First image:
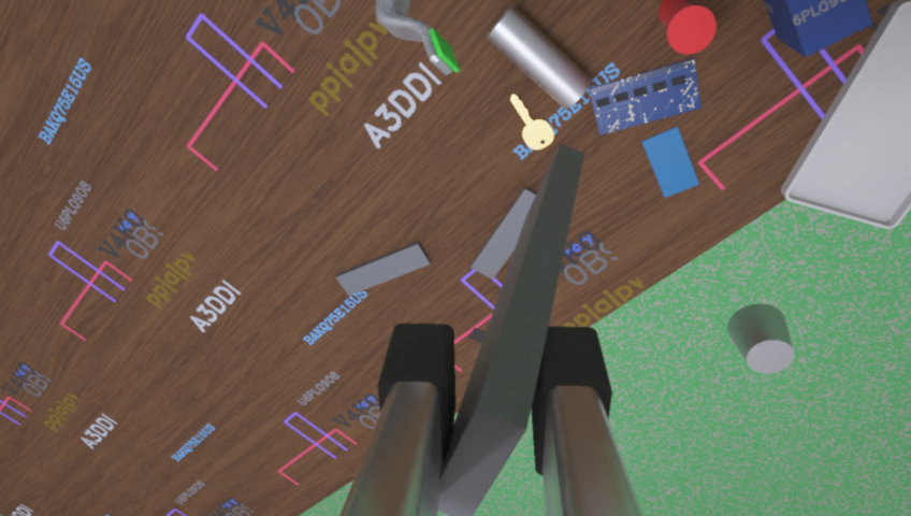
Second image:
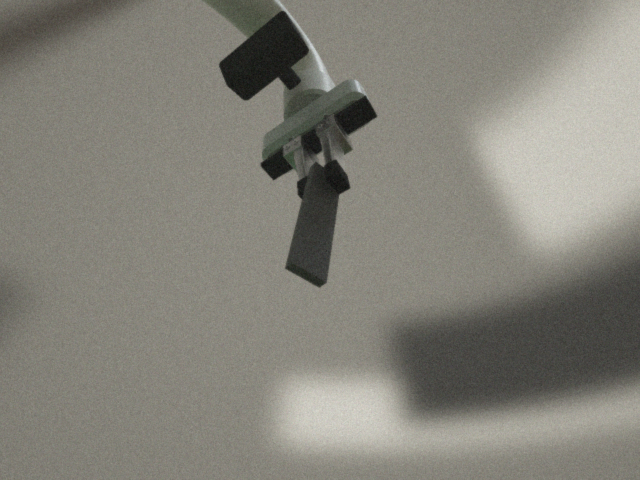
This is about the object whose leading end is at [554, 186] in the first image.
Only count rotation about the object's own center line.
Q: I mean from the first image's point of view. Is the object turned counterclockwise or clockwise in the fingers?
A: clockwise
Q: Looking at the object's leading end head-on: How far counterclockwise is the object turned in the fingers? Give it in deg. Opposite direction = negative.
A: 20
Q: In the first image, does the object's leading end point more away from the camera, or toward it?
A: away
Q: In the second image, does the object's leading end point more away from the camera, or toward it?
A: toward
